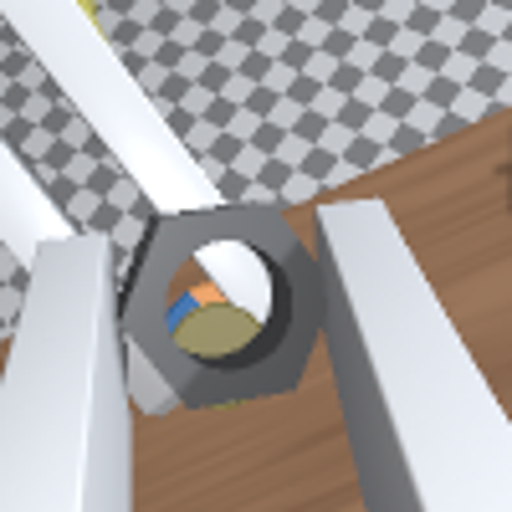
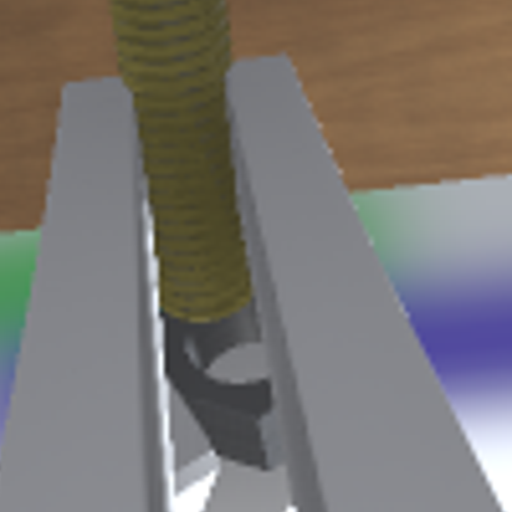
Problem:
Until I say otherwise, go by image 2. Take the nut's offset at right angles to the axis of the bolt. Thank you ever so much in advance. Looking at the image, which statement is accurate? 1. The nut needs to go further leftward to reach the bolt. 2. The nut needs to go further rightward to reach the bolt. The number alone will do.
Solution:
1
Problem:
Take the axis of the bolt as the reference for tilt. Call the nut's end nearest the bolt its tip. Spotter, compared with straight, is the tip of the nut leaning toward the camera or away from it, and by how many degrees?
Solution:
Toward the camera, 11°
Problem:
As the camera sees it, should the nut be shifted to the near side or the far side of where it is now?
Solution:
the far side
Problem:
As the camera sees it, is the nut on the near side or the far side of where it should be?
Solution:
the near side
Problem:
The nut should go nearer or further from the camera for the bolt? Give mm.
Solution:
Further, 5.6 mm.
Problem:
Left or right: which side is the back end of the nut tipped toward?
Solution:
Right
